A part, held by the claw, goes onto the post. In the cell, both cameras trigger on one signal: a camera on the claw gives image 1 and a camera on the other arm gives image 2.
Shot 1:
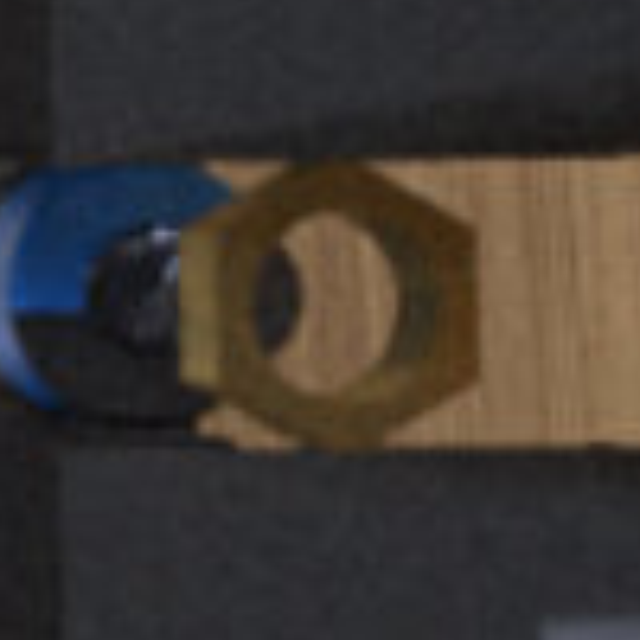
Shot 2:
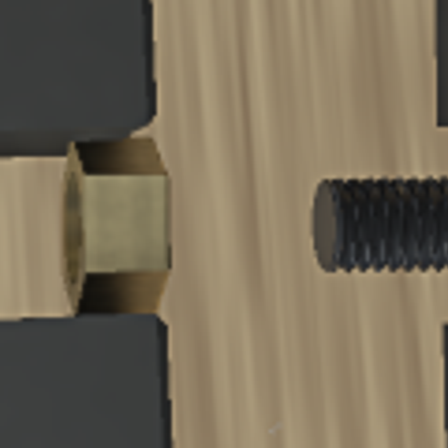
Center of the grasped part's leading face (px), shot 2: (156, 227)
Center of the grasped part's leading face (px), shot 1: (305, 302)
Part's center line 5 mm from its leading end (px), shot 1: (346, 306)
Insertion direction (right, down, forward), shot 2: [0.99, -0.01, 0.12]
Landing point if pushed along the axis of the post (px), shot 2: (324, 225)
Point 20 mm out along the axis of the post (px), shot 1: (394, 307)
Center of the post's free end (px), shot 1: (235, 297)
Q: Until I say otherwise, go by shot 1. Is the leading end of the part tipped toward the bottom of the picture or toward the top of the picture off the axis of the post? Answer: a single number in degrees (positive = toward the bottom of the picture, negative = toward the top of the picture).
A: 0
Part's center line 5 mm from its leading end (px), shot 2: (74, 227)
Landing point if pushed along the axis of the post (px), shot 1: (228, 297)
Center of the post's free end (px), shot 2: (323, 225)
